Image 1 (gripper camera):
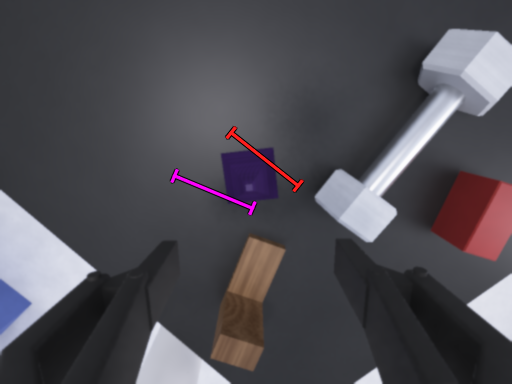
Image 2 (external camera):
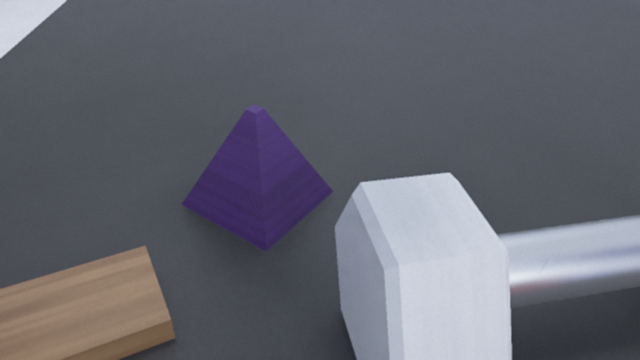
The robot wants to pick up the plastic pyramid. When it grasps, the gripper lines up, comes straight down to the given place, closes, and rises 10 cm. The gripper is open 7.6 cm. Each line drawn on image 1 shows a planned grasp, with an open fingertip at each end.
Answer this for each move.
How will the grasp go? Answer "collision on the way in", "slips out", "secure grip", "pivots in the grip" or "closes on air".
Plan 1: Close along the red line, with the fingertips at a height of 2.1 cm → slips out
